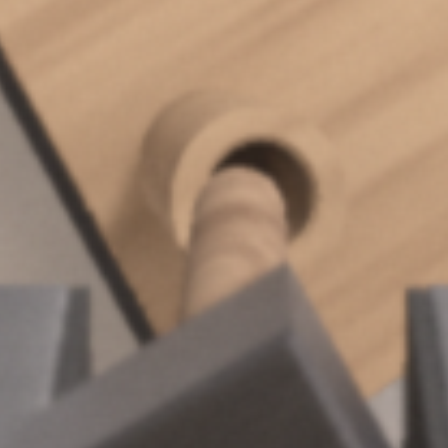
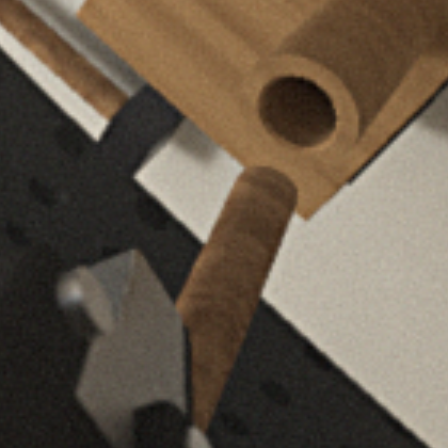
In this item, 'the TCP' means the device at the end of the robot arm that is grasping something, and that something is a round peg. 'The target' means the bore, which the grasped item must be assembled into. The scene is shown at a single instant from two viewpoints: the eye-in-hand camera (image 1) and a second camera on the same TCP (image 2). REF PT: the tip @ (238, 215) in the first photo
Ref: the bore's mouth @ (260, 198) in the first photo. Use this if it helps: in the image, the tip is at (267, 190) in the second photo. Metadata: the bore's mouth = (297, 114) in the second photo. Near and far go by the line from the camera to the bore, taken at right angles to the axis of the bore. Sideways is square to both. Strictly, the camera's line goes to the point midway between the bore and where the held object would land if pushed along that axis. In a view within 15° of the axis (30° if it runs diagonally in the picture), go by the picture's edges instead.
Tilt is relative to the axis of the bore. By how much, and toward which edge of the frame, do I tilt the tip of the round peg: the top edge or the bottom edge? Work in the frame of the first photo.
7° toward the bottom edge

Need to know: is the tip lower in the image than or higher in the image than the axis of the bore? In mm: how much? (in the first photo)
0.1 mm higher

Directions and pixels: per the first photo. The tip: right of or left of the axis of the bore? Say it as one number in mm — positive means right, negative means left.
-3.9

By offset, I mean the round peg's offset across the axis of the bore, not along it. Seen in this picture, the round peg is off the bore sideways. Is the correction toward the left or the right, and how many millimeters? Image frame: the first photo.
Toward the right, 3.9 mm
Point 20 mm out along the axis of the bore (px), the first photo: (297, 225)
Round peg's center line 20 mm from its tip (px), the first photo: (236, 283)
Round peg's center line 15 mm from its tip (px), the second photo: (232, 270)
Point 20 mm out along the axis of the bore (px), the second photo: (228, 192)
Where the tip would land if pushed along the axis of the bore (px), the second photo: (308, 140)
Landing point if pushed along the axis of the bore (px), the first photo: (219, 198)
